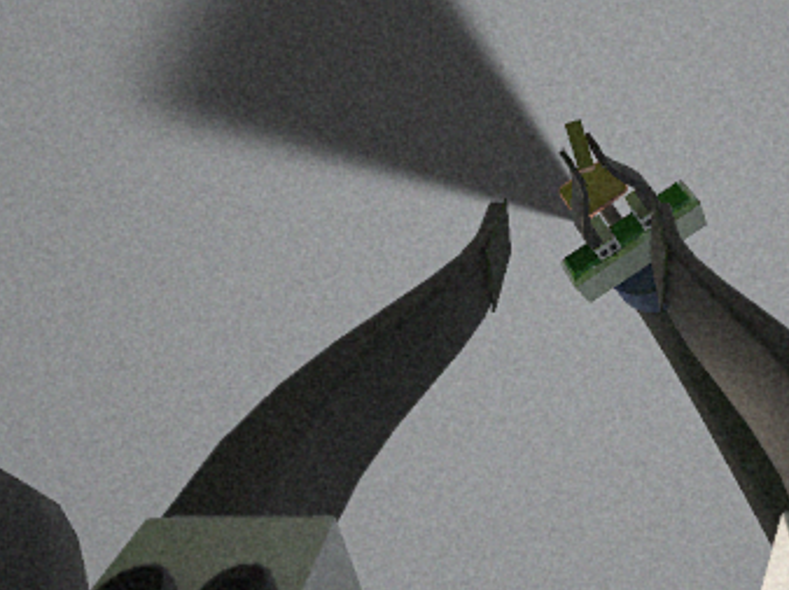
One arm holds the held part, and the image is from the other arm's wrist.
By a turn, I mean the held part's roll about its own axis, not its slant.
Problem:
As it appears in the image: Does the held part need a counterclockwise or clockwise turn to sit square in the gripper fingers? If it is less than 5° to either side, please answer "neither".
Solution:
counterclockwise
